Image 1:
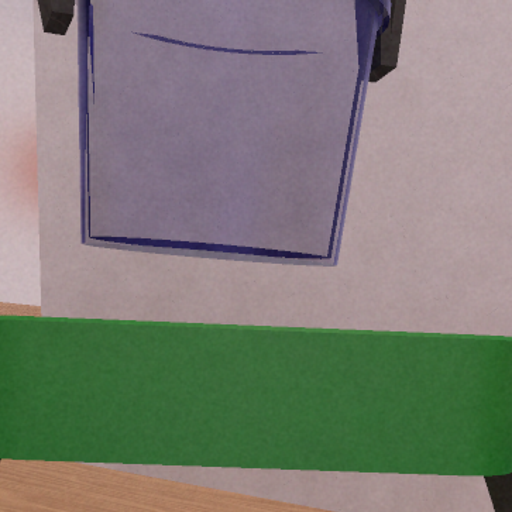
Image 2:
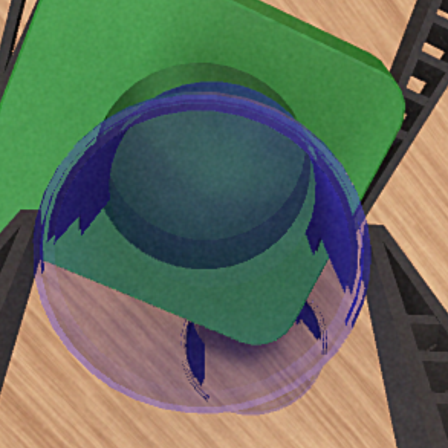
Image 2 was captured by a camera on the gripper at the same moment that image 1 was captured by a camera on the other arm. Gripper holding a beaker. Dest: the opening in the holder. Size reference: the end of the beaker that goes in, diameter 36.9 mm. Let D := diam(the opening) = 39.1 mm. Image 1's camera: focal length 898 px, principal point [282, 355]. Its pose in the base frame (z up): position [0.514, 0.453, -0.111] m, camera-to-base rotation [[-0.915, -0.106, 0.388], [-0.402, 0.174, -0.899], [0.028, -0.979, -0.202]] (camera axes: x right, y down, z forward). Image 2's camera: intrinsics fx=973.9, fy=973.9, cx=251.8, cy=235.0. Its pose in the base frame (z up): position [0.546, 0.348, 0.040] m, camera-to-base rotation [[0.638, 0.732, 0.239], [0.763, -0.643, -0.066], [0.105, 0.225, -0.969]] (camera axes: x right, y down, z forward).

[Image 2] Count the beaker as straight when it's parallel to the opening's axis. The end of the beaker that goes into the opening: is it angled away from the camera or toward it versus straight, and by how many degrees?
Away from the camera, 4°
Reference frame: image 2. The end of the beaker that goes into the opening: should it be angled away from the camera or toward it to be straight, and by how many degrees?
Toward the camera, 4°
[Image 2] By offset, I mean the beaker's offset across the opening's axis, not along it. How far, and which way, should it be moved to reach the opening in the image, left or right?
2.2 mm left
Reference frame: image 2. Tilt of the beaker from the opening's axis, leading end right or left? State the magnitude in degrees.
Right, 1°
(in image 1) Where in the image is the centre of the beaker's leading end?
[210, 255]
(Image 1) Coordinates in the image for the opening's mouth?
[222, 326]
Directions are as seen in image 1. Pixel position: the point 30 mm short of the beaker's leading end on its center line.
[227, 44]
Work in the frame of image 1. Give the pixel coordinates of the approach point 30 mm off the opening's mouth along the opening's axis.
[230, 120]
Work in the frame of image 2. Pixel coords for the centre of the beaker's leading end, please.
[212, 189]
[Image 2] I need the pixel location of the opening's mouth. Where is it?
[201, 170]
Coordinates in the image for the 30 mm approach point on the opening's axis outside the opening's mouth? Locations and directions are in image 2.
[194, 232]
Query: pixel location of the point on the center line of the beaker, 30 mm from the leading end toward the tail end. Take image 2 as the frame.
[204, 246]
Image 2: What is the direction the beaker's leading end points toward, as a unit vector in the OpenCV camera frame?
[0.00, -0.31, 0.95]
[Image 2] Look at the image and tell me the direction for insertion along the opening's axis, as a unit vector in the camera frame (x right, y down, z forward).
[-0.01, -0.38, 0.93]
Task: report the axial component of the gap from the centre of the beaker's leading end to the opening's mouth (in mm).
10.2 mm
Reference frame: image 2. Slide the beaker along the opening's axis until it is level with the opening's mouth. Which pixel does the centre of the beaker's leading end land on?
[214, 170]
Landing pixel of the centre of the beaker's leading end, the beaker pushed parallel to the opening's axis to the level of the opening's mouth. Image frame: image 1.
[208, 325]
